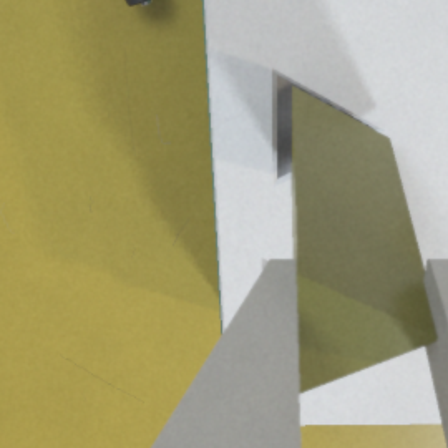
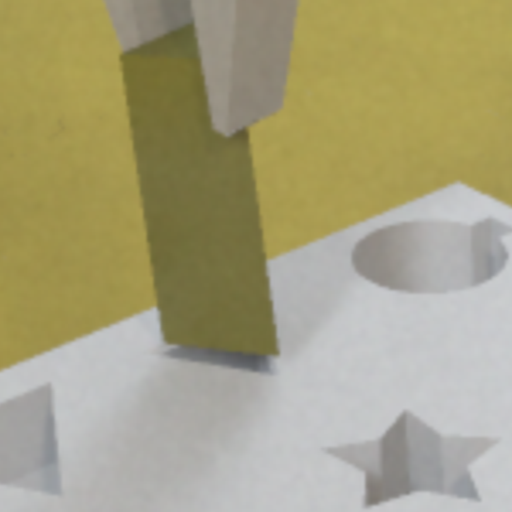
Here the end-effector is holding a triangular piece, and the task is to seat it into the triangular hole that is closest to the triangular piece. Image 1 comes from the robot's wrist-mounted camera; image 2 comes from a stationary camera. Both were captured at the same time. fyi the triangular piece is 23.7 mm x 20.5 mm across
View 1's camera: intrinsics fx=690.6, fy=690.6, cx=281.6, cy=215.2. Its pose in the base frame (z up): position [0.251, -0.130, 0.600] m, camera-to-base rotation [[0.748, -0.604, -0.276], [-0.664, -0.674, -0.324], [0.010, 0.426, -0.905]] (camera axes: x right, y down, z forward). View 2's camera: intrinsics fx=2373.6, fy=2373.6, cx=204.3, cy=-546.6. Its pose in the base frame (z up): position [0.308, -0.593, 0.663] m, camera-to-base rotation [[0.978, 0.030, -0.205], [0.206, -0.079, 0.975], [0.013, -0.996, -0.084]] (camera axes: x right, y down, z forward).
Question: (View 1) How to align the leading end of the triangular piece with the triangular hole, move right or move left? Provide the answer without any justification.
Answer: Left
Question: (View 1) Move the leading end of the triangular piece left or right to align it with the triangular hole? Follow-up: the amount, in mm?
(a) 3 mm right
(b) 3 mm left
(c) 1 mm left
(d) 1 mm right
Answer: b
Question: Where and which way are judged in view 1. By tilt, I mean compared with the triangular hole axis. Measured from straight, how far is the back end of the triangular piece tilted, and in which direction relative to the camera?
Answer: 5°, away from the camera
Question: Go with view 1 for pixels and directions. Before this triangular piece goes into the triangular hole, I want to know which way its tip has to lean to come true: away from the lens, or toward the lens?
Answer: Away from the lens
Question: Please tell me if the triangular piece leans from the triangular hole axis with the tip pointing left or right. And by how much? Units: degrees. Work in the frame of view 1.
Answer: Right, 1°
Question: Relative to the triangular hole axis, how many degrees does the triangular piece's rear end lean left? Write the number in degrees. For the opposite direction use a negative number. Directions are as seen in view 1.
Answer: 1
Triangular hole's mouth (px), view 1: (309, 130)
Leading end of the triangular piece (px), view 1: (324, 138)
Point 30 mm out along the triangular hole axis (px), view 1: (317, 198)
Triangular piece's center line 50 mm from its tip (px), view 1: (341, 300)
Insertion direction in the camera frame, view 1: [-0.01, -0.50, 0.86]
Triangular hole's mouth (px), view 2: (226, 343)
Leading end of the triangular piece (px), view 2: (234, 329)
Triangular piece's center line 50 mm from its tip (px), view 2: (199, 81)
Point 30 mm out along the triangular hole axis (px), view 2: (217, 192)
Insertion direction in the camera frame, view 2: [0.06, 0.99, 0.13]
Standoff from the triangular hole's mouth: 4 mm
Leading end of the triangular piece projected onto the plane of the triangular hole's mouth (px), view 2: (235, 349)
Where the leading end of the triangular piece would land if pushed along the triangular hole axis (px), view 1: (323, 130)
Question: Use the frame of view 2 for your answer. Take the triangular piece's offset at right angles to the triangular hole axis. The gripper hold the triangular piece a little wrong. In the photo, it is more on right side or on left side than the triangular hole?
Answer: Right side
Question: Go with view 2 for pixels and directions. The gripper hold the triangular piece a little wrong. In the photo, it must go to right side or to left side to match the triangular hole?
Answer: Left side
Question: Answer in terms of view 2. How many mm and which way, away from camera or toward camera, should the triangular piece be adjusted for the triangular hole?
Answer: 2 mm away from the camera.
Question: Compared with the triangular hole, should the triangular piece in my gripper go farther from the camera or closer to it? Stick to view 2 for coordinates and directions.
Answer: It should go farther from the camera.
